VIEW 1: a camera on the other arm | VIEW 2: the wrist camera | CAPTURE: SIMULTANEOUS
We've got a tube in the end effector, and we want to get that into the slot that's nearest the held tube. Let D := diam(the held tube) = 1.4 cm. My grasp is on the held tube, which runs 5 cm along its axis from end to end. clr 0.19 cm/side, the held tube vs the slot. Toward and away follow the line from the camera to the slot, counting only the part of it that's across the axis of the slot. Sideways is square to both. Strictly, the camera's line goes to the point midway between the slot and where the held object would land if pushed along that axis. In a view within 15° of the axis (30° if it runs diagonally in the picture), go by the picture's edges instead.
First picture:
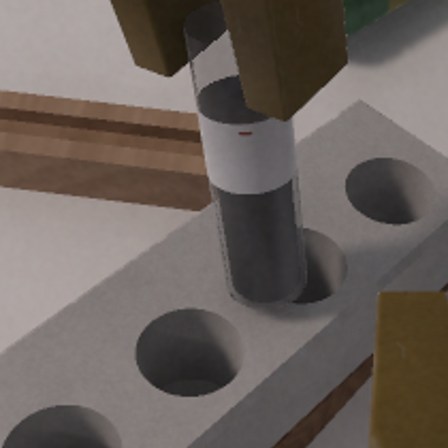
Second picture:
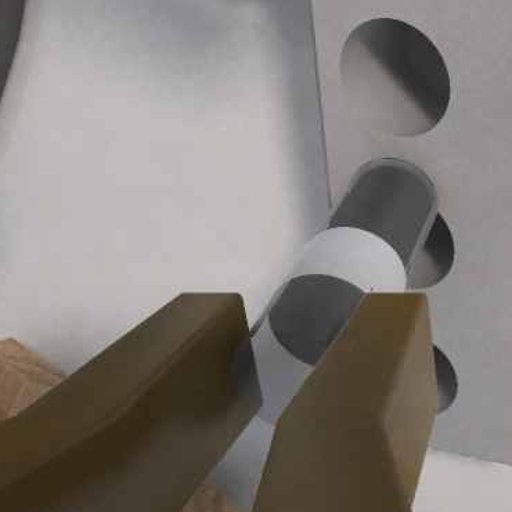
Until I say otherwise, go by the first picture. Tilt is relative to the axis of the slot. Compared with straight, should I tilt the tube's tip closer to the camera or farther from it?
Farther from the camera.
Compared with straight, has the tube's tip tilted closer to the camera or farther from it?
Closer to the camera.
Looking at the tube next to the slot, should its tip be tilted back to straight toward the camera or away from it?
Its tip should be tilted back away from the camera.
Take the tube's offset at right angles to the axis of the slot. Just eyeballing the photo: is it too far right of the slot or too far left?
It's too far left.
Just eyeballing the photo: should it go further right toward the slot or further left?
It should go further right.
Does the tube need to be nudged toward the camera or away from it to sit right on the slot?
Away from it
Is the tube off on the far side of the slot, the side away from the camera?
No
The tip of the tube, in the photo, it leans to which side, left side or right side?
right
